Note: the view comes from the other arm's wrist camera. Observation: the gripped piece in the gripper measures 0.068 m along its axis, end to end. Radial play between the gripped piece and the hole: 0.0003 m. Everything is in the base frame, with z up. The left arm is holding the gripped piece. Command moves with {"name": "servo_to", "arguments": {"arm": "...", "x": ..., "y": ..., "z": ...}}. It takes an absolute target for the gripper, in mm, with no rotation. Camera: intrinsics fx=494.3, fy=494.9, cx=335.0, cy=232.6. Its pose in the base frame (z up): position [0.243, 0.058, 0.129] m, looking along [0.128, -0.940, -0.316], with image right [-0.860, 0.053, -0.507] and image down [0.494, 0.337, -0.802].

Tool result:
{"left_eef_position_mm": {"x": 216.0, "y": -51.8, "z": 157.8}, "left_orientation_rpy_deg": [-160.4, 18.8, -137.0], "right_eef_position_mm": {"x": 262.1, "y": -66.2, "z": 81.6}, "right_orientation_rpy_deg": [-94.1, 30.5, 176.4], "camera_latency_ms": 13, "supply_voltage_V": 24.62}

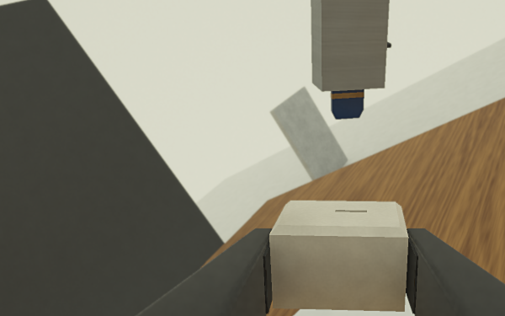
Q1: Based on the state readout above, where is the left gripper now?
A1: {"x": 216.0, "y": -51.8, "z": 157.8}

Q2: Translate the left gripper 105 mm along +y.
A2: {"name": "servo_to", "arguments": {"arm": "left", "x": 216.0, "y": 53.2, "z": 157.8}}
